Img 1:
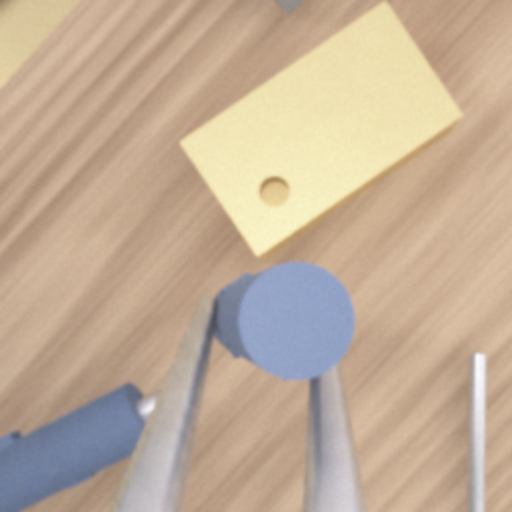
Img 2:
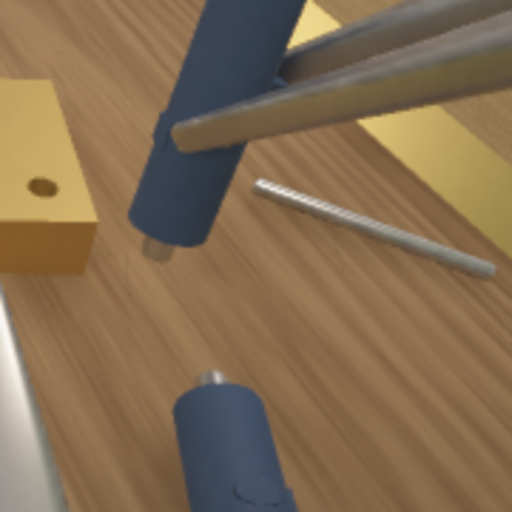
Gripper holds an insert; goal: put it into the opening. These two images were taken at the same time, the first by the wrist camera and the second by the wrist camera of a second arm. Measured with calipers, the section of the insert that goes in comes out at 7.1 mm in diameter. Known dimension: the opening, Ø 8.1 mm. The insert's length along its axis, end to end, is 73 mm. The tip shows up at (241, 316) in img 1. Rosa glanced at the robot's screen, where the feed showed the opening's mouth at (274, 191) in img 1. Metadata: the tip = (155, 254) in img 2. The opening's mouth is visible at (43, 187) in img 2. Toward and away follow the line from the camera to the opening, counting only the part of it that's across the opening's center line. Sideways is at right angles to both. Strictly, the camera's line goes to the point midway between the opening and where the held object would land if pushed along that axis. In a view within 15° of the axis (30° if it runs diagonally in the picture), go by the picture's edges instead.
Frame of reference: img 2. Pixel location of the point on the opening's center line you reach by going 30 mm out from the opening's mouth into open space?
(65, 89)

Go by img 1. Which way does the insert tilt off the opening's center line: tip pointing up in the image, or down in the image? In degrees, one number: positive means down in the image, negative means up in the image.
-0.5

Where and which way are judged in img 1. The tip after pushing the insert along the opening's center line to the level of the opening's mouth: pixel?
(242, 316)

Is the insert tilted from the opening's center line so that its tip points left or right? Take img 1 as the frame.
left

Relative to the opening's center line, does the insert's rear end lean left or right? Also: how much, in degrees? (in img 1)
right, 12.2 degrees

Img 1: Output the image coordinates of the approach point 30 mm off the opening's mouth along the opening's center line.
(267, 165)

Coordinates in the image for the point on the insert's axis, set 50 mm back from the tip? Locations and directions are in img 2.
(233, 57)

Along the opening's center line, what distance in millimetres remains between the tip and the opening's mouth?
0.9 mm

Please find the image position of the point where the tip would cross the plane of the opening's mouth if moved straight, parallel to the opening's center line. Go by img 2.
(154, 257)

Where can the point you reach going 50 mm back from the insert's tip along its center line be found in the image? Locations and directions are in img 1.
(273, 319)

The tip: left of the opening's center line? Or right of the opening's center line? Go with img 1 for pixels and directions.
left

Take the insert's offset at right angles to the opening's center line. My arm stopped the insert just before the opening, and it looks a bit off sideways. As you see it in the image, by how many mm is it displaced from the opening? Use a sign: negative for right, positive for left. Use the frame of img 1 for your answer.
+8.4 mm

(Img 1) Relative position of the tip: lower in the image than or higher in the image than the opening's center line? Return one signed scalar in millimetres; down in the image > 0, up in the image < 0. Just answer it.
32.4

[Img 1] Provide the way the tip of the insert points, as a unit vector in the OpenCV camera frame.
[-0.21, -0.02, 0.98]
